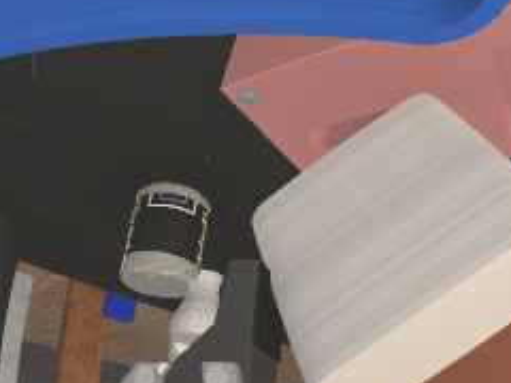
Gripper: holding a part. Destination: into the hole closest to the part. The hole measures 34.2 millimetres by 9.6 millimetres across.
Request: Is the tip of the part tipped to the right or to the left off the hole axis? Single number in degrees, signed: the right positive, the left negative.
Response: -26

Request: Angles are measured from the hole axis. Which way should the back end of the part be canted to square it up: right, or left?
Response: It should be canted left.

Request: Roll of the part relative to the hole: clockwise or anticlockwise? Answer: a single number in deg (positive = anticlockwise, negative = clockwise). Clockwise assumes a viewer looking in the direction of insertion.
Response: 0

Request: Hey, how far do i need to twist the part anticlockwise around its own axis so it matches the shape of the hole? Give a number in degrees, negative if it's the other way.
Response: 0

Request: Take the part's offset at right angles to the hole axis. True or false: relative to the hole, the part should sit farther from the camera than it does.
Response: True

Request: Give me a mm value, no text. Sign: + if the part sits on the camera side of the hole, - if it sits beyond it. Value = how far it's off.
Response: 7.4

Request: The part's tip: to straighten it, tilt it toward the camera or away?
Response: Toward, by 16°.

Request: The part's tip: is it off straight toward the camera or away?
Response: Away, by 16°.

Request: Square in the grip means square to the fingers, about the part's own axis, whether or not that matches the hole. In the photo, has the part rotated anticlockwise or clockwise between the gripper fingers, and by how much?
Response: It has rotated 20° anticlockwise between the fingers.

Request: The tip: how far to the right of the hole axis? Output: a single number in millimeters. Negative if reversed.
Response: -4.8

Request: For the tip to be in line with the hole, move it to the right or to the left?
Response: Right

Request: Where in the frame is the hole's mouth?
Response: [359, 128]

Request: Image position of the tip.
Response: [340, 153]

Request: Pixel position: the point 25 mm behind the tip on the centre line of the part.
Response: [383, 219]

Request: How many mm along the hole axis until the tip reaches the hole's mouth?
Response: 14.5 mm

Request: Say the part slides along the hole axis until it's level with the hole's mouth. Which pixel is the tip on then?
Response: [343, 111]

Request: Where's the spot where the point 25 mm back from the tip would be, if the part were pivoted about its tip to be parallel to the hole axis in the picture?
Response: [334, 242]
